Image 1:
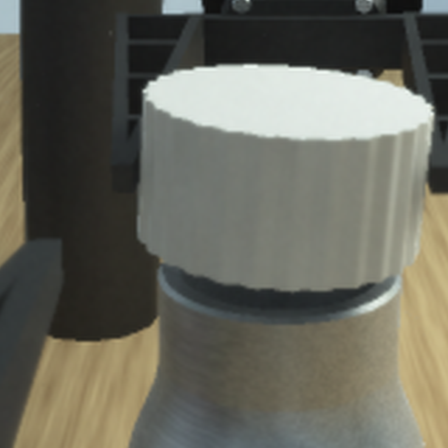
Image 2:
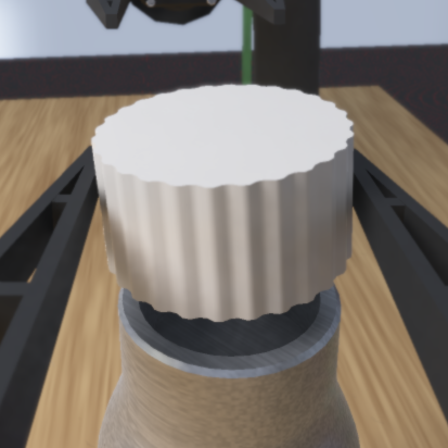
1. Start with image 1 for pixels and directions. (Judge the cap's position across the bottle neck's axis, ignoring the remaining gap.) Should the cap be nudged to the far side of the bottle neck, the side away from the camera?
Yes
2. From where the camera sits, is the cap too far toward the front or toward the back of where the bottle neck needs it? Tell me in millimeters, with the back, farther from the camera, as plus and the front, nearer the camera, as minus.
-5.9 mm
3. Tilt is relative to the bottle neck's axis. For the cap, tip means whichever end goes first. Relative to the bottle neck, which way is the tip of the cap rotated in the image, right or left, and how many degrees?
Left, 3.2 degrees
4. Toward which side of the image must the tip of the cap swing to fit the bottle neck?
Right
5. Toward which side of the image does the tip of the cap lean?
Left
